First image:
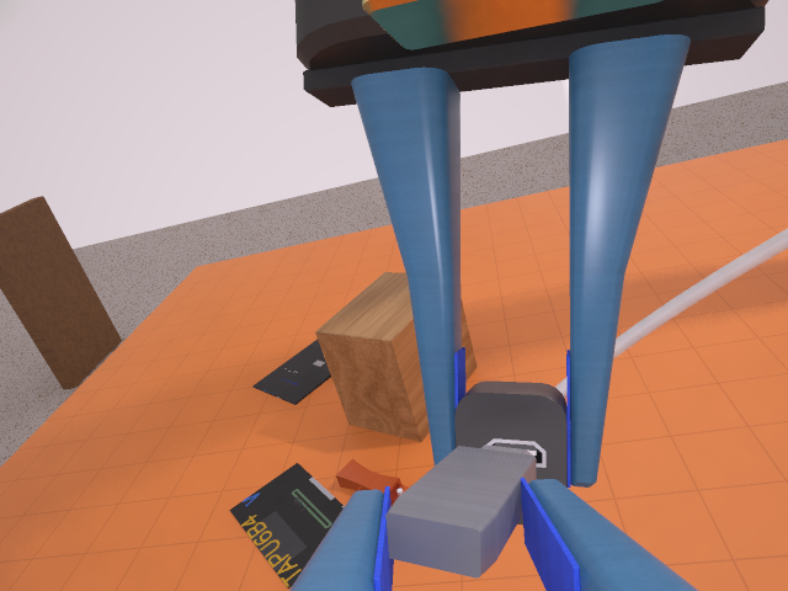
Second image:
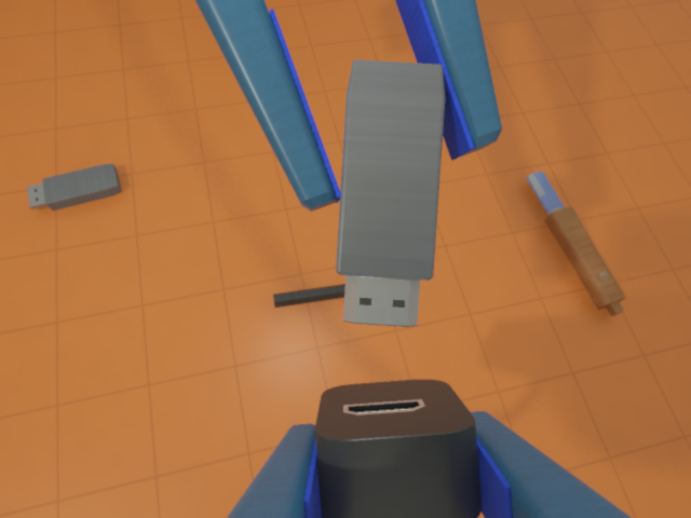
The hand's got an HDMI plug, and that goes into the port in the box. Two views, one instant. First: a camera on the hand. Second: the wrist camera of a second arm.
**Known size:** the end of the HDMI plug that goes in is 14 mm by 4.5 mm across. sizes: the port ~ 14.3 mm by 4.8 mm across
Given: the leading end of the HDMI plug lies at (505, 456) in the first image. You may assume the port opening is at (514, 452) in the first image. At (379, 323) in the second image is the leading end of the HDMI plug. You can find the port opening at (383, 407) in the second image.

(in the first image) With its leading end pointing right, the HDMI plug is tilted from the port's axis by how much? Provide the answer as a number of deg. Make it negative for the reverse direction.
8
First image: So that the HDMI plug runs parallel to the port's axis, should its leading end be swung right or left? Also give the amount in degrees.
Left, 8°
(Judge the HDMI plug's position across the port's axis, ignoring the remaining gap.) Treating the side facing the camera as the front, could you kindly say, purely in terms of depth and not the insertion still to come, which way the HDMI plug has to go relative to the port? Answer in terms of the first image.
Toward the back
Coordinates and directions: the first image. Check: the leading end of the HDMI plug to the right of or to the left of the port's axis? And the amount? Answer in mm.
Left, 1.6 mm
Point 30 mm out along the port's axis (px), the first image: (501, 497)
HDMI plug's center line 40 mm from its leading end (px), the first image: (447, 525)
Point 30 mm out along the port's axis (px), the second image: (372, 258)
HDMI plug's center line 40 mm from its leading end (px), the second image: (393, 110)
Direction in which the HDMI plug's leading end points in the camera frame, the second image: [-0.06, 1.00, 0.04]
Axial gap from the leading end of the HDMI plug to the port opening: 17.6 mm
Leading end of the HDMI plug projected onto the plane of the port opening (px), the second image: (387, 415)
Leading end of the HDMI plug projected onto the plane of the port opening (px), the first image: (513, 434)
